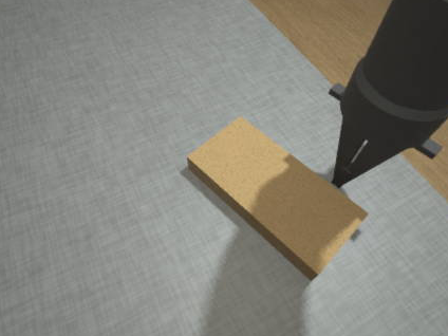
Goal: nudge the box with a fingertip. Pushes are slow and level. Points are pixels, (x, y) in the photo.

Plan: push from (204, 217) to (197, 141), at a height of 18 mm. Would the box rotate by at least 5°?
Yes
